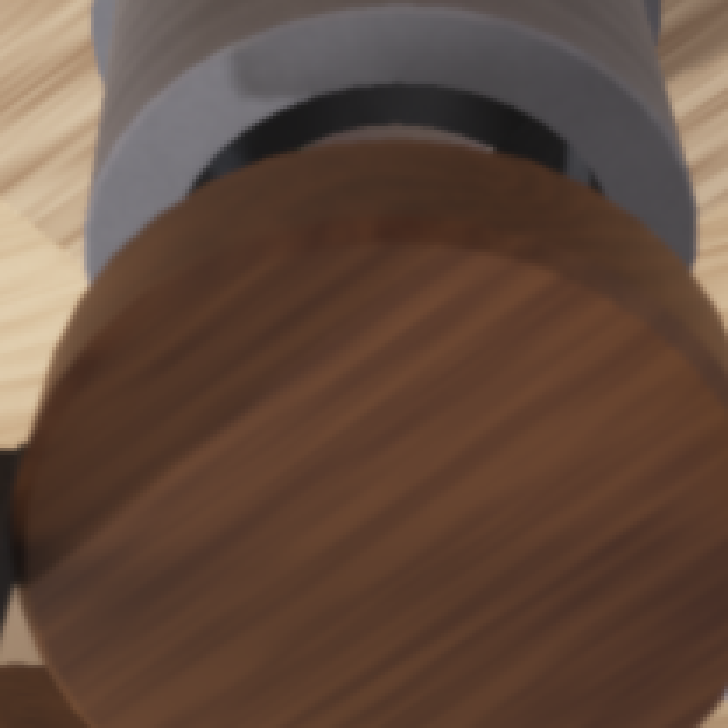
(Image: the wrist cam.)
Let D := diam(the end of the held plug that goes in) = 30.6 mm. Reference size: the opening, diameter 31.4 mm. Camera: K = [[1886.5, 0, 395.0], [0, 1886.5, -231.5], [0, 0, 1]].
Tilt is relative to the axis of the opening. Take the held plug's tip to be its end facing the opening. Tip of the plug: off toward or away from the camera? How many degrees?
Away, 11.1°
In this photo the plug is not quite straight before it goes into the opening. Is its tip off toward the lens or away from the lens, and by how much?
Away from the lens, 11.1°
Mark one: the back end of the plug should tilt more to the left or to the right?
right
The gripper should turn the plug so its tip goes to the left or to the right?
So the tip goes to the left.
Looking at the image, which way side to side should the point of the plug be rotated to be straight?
Left
